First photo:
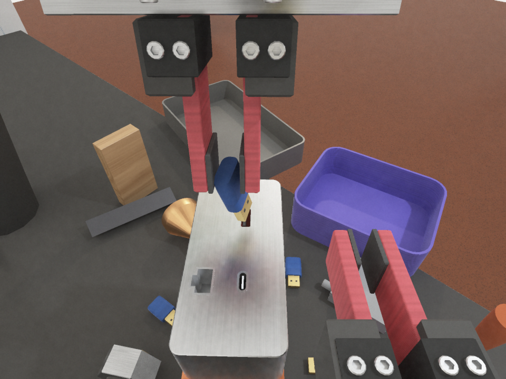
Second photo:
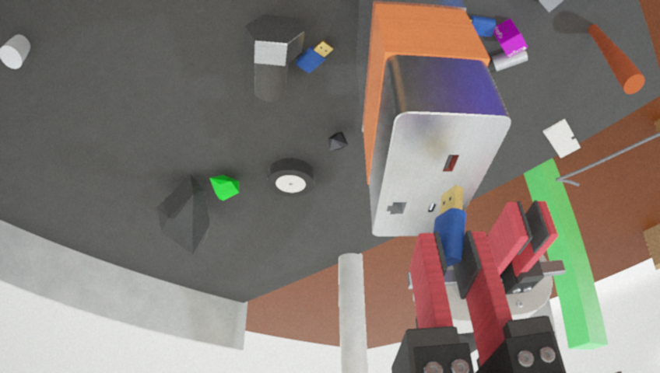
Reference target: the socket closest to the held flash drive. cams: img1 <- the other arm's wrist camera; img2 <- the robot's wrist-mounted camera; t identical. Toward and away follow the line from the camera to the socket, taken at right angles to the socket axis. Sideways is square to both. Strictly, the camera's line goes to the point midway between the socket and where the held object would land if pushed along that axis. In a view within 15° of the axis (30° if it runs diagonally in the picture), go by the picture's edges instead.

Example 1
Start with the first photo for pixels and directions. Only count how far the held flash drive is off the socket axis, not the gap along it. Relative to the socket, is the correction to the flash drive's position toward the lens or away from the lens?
Away from the lens

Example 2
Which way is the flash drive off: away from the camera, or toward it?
toward

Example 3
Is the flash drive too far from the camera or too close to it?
Too close to the camera, by 5.1 mm.

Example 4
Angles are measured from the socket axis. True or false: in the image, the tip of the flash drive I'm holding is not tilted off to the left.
True

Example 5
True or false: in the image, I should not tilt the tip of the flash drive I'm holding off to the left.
False

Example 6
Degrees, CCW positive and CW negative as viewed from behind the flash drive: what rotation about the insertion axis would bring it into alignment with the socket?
16.7°

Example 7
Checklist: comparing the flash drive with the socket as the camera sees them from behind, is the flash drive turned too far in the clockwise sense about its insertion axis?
Yes

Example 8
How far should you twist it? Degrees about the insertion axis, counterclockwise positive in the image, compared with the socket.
+16.7

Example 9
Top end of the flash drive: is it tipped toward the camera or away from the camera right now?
toward

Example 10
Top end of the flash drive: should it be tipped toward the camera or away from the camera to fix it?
away

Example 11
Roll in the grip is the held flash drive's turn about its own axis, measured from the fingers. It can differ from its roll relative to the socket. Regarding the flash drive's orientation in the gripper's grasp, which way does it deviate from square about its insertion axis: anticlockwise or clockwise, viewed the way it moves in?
Clockwise

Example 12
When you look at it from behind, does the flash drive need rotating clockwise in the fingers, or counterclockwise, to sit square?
counterclockwise
